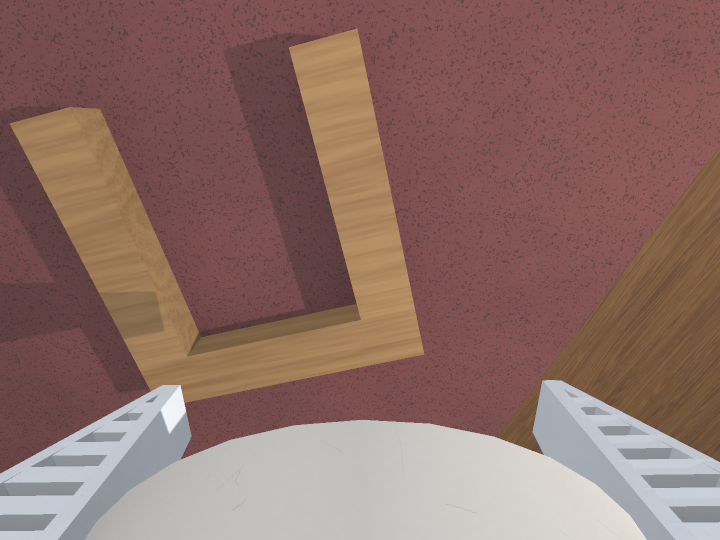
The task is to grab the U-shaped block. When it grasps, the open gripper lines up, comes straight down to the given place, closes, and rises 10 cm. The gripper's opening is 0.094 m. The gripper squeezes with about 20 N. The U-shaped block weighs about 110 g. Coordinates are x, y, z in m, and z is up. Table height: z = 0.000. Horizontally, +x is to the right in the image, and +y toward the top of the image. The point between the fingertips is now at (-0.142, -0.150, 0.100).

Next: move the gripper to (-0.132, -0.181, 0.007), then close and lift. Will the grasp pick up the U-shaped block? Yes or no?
No

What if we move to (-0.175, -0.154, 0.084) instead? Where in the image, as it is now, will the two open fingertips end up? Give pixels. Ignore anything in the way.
(103, 386) and (407, 382)

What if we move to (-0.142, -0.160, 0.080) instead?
(216, 394) and (506, 391)

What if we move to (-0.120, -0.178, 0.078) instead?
(289, 430) and (561, 427)

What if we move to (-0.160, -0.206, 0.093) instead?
(166, 531) and (446, 528)
